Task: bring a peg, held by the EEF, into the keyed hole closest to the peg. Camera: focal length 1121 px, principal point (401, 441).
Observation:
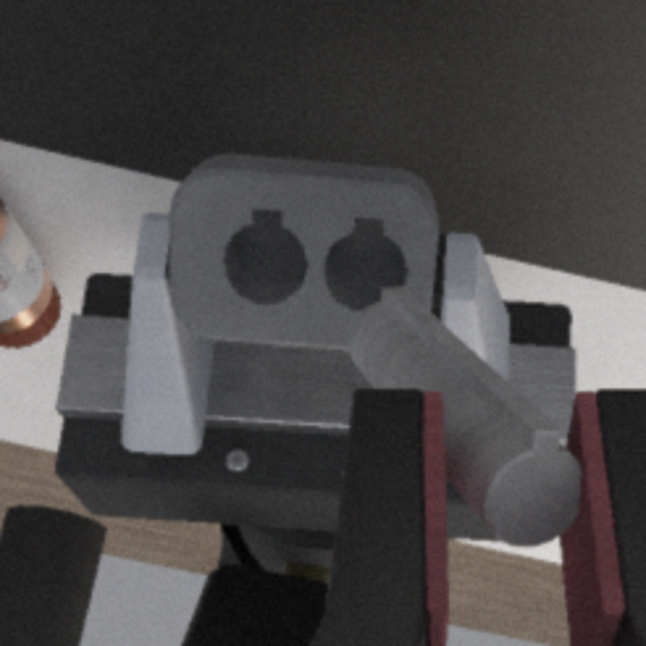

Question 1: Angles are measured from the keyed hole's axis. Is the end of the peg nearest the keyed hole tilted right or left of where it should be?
left

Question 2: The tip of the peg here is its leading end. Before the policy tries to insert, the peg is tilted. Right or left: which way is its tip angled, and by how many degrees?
Left, 18 degrees

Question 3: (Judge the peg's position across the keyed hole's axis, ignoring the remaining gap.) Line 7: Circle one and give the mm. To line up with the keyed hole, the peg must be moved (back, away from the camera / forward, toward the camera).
Forward, toward the camera, 4 mm

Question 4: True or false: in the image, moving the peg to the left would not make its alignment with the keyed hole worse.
True
